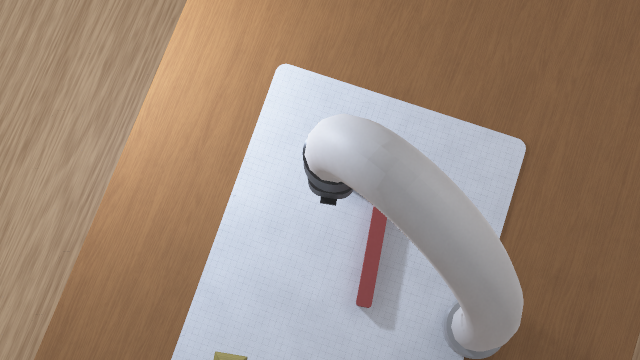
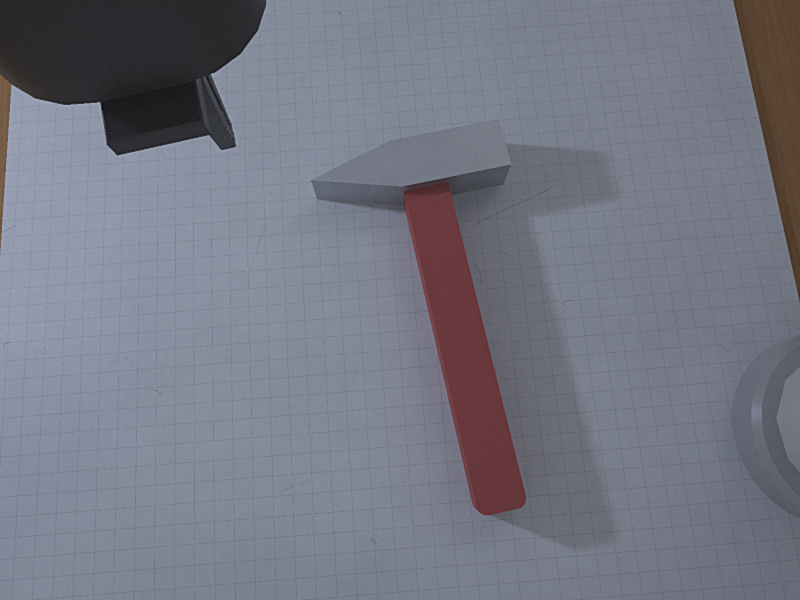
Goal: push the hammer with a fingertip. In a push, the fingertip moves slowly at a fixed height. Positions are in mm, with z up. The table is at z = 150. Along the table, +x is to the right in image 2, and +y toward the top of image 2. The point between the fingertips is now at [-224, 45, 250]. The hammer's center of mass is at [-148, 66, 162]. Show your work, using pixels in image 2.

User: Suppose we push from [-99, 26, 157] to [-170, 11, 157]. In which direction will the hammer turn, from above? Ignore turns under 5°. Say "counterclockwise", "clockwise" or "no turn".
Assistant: Center of mass: [429, 183]
Path: [530, 264] to [385, 295]
Looking along the push, its line passes 49 mm left of the center of mass.
Pushing on the left turns it clockwise.
Answer: clockwise
